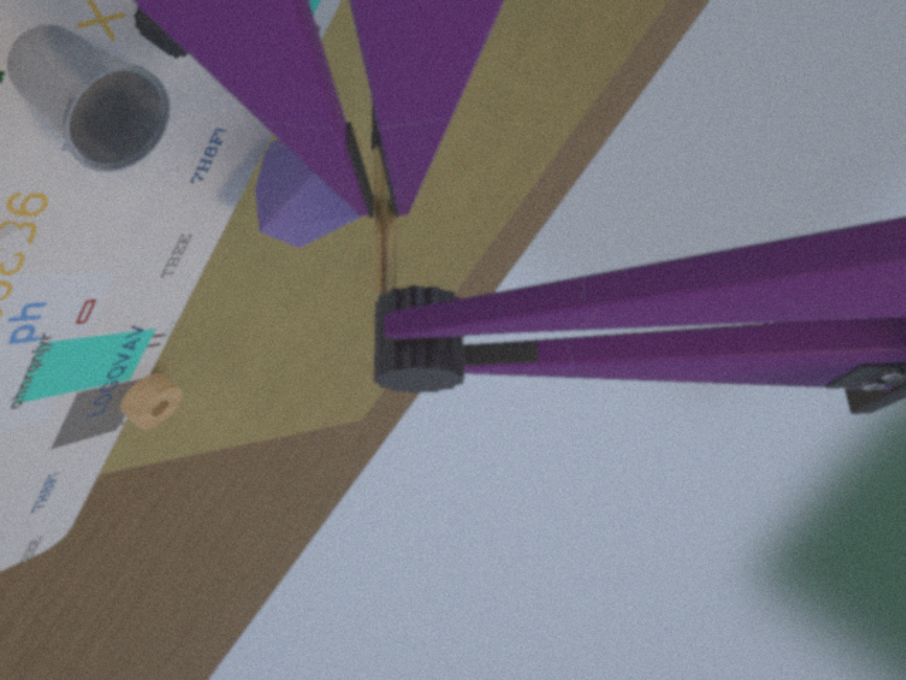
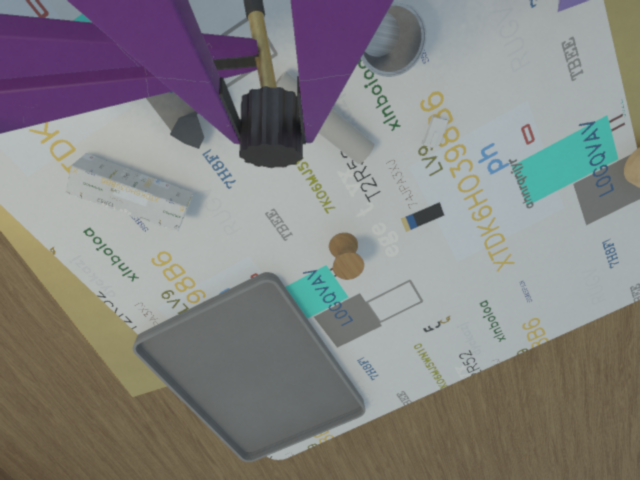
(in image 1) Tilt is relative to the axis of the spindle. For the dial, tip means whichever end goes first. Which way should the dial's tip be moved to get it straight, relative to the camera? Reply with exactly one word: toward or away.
toward

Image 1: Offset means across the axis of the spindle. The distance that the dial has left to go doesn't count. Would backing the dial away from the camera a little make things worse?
No

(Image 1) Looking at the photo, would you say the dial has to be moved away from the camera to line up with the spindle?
Yes

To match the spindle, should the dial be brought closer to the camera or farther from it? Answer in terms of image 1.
Farther

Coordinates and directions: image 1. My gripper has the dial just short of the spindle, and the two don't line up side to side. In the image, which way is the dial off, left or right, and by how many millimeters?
Right, 7 mm

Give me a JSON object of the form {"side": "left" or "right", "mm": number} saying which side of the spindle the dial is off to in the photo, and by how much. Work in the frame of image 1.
{"side": "right", "mm": 7}
